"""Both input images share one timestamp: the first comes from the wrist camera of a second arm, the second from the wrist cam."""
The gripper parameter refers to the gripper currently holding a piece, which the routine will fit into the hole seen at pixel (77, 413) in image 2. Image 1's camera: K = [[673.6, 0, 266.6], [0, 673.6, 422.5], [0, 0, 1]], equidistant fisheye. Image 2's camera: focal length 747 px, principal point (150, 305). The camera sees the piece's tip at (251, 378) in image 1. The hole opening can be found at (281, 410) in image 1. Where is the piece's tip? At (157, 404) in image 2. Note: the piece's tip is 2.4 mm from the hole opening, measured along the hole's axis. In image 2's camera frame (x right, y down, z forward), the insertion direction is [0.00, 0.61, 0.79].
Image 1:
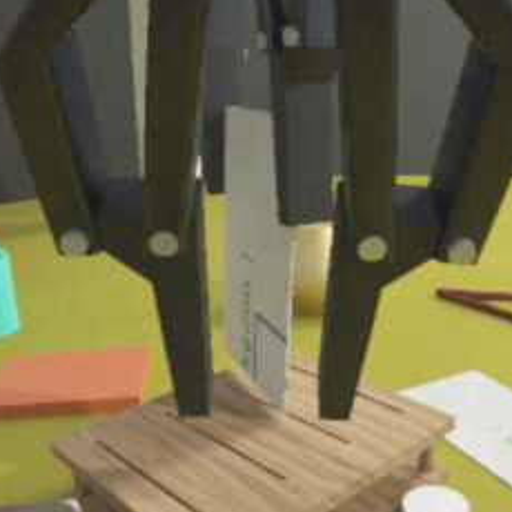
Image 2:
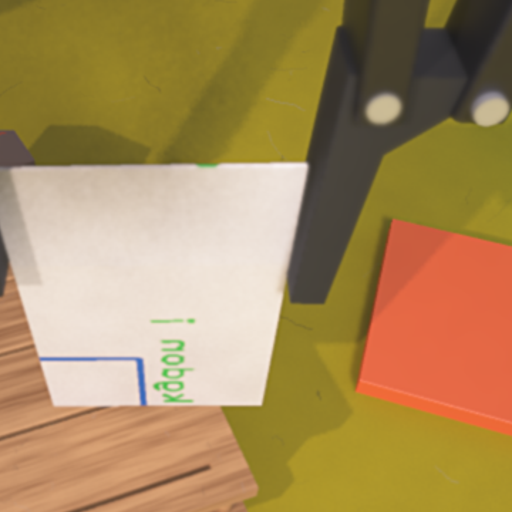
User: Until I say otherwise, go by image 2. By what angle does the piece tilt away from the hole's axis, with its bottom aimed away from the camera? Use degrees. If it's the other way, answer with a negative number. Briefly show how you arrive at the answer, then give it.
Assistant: If it were straight, the piece would be seen about 30° from end-on
It's seen about 27° from end-on
Its top leans 30 - 27 = 3° towards the camera, so its bottom points away from the camera
Final answer: 3

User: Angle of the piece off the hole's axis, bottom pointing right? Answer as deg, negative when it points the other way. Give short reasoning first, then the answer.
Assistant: Bottom at (157, 404)
50 mm back along its center line: (151, 292)
If it were straight, that would be at (159, 282)
The difference has a component of 9.2 px left
At about 4.83 px/mm, that's 9.2 / 4.83 = 1.9 mm
Its top leans asin(1.9 / 50) = 2° that way, so its bottom points right
Final answer: 2

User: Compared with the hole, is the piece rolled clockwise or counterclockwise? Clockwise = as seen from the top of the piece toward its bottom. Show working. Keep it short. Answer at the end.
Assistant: Across its bottom, its midline runs from (59, 404) to (255, 404)
Matched to the hole, that would run from (62, 435) to (247, 374)
So it's rolled about 20° clockwise
Final answer: Clockwise

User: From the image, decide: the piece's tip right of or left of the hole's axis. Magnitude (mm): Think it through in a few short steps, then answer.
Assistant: Bottom at (157, 404), hole at (77, 413)
Gap along the axis ≈ 2.4 mm
Pushed straight in, it lands at (157, 408)
Its miss has a component of 79.5 px right
Scale that way ≈ 3.81 px/mm
Offset = 79.5 / 3.81 = 20.9 mm
Final answer: Right, 20.9 mm

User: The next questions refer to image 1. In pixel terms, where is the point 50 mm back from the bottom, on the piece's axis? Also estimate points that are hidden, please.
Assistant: (255, 230)

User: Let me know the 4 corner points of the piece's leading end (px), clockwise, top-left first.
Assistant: (224, 349), (226, 348), (284, 414), (281, 414)

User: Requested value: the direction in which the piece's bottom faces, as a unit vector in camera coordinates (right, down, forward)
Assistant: [-0.03, 0.87, 0.50]

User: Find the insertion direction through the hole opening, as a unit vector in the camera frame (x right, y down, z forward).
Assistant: [0.03, 0.87, 0.49]

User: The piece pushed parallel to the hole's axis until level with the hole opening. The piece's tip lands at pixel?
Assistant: (251, 384)
